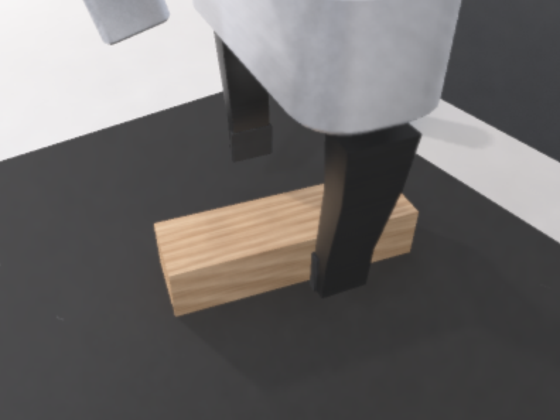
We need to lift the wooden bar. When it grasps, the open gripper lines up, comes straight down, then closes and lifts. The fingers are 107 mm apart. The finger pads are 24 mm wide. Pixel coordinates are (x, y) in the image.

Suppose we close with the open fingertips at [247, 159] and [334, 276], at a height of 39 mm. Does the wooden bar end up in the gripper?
No
